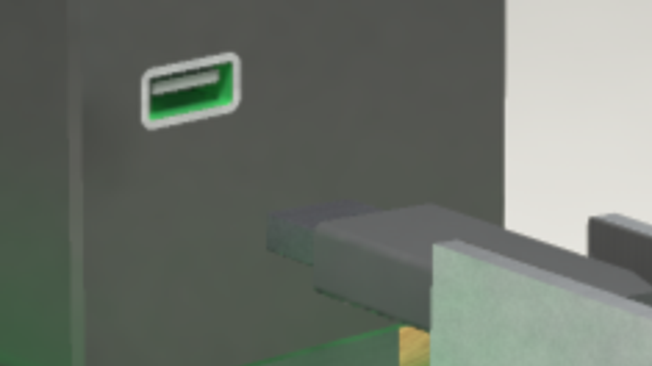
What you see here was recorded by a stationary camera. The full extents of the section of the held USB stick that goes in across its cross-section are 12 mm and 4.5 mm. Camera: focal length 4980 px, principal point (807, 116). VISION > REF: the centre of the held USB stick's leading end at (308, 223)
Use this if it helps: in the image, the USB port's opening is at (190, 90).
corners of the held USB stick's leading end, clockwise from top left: (266, 211), (350, 198), (349, 235), (265, 250)
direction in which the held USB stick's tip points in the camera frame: [-0.68, -0.20, 0.71]
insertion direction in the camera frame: [-0.72, -0.19, 0.67]
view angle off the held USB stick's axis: 40 degrees
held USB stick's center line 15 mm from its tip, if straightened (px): (395, 251)
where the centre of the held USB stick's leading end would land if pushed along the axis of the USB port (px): (195, 188)

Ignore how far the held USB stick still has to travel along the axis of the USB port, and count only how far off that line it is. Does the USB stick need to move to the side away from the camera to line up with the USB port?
No

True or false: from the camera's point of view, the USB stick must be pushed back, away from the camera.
False

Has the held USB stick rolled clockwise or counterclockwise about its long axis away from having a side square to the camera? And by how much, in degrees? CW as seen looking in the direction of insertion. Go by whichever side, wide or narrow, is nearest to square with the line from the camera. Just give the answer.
23 degrees counterclockwise

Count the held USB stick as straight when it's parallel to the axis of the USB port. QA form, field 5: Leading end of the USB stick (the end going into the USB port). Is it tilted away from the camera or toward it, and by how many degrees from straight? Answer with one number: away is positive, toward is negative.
3°

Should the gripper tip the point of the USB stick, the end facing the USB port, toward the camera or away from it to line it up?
Toward the camera

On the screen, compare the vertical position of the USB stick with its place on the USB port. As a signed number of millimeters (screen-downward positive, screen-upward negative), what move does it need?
-10.7 mm

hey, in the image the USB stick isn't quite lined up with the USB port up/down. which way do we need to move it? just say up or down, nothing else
up

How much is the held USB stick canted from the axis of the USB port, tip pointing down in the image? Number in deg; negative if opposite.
-1
